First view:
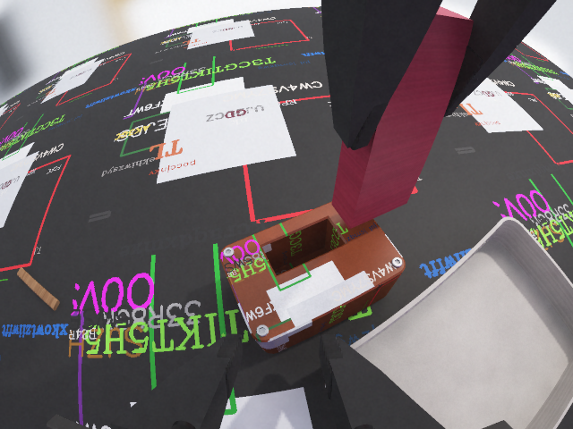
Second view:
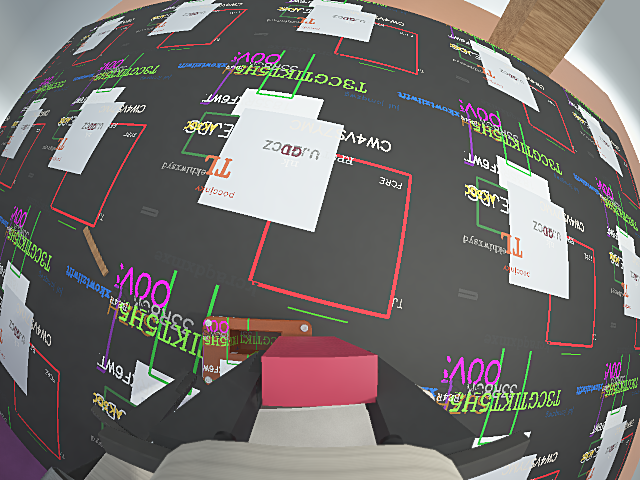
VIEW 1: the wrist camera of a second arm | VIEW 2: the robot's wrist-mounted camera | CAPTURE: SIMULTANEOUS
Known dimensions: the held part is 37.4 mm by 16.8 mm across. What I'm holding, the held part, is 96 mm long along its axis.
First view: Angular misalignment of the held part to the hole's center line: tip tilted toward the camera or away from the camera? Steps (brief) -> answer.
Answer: If it were straight, the held part would be seen about 40° from end-on
It's seen about 42° from end-on
Its rear end leans 42 - 40 = 2° away from the camera, so its tip points toward the camera
Answer: Toward
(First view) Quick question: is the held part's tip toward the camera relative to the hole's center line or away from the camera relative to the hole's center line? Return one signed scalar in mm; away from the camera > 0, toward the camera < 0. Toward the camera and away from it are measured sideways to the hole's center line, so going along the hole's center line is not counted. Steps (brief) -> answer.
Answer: The first view: tip at (370, 203), hole at (303, 244)
The second view: tip at (306, 348), hole at (254, 343)
Let g be the gap along the axis, d the offset away from the first view's camera, and s the offset to the right in the first view
s ≈ 30.6 mm
In the first view it looks 20.1 mm out along the axis: 0.5 g + 0.85 d - 0.18 s = 20.1
In the second view it looks -30.0 mm out along the axis: 0.22 g - 0.89 d - 0.4 s = -30.0
Solving: g = 12.2 mm, d = 23.0 mm
Answer: 23.0
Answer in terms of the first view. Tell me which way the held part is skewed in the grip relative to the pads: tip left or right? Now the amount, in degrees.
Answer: 5 degrees left
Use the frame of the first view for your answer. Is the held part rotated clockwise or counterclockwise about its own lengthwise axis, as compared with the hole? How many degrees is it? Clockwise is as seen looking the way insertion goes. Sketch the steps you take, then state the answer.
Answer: Across its tip, its midline runs from (361, 192) to (380, 215)
Matched to the hole, that would run from (361, 192) to (380, 215)
So it's rolled about 0°
Answer: 0 degrees
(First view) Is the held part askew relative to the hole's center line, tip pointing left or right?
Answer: Left
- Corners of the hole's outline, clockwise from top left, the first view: (261, 246), (327, 217), (345, 242), (276, 274)
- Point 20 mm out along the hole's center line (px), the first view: (303, 222)
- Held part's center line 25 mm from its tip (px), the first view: (382, 168)
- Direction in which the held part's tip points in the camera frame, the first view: [0.01, 0.61, 0.79]
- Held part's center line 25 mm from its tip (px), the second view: (308, 353)
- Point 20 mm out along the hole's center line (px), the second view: (248, 346)
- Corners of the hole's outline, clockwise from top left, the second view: (229, 329), (280, 332), (280, 356), (229, 353)
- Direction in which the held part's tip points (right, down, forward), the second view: [-0.09, 0.29, 0.95]
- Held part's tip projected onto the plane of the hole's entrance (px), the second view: (306, 346)
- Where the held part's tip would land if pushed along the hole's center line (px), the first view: (366, 217)
